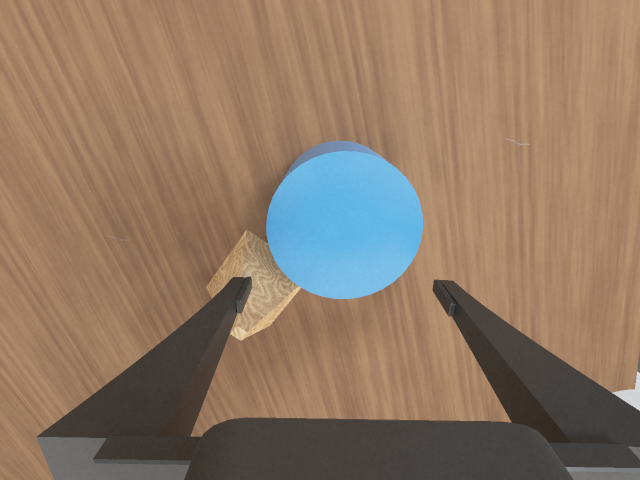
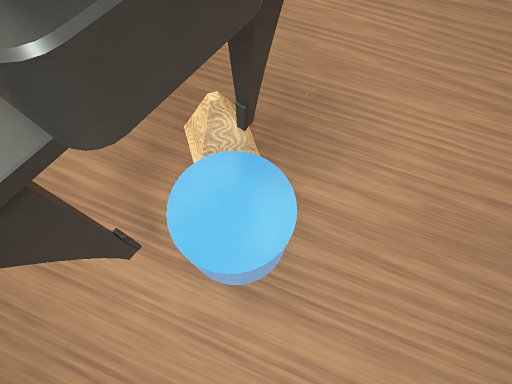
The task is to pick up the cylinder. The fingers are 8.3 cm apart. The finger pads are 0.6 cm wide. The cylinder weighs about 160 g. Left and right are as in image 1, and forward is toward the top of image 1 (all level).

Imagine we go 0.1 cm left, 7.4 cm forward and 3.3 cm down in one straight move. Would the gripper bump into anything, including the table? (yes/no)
no
